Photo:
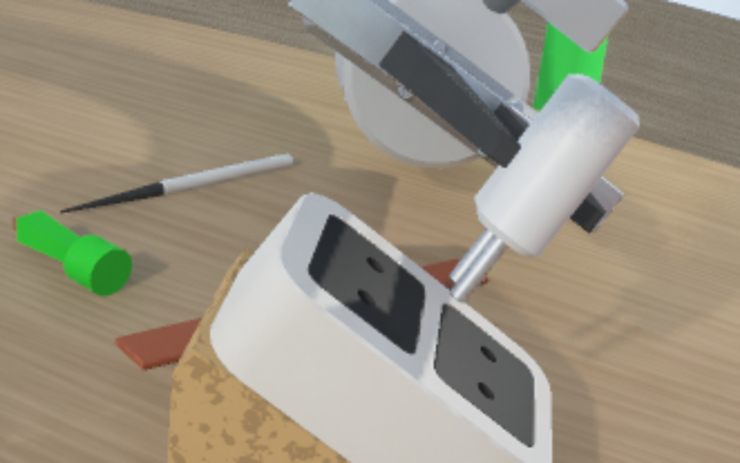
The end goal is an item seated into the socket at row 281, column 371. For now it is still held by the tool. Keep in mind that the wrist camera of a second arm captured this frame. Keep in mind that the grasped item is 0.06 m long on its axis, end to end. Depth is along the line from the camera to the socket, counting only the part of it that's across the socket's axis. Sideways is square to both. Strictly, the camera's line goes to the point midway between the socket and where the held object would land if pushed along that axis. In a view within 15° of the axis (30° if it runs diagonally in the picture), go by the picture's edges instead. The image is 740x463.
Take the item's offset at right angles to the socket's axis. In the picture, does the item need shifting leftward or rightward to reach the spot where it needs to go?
It needs shifting leftward.
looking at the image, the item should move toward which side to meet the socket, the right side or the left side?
the left side
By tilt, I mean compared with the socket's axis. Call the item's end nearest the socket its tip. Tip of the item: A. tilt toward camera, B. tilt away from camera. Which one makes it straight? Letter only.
B
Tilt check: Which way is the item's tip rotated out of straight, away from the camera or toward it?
The tip is rotated 12° toward the camera.
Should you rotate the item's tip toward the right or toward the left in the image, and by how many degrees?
Toward the left, 5°
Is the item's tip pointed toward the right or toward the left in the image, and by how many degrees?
Toward the right, 5°
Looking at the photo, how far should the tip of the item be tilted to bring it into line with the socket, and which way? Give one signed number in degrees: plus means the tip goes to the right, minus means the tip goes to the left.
-5°
